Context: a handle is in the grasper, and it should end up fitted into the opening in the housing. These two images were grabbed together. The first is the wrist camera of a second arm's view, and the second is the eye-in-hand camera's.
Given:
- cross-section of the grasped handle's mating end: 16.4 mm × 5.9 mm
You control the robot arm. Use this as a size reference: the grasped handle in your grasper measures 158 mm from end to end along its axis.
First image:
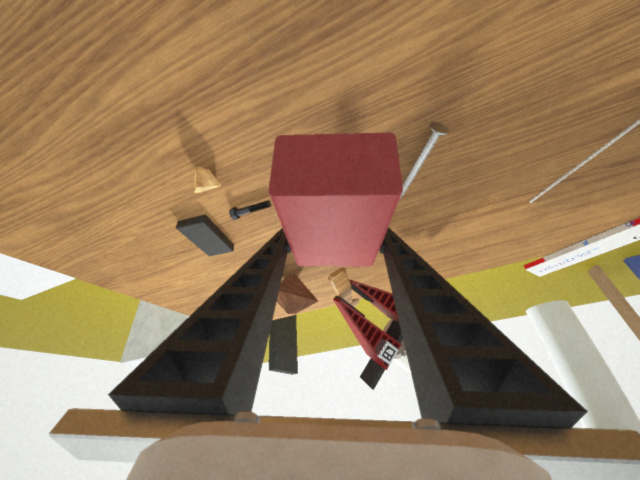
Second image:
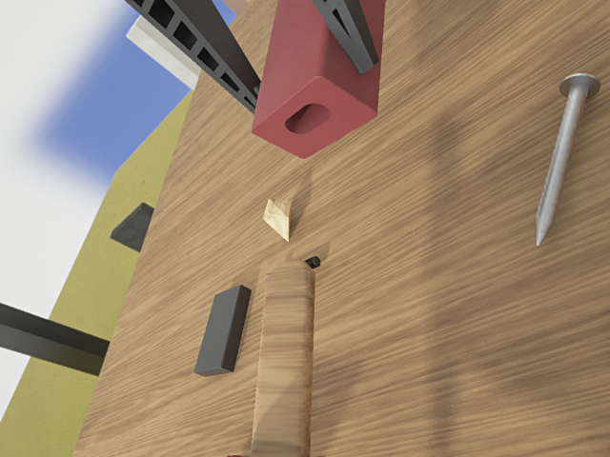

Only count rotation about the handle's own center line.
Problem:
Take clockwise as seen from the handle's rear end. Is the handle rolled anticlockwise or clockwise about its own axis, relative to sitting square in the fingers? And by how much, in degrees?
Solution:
Anticlockwise, 23.2°
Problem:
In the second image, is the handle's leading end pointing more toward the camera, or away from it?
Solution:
Away
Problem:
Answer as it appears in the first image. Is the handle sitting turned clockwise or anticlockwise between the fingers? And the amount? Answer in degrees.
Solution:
Clockwise, 23.2°
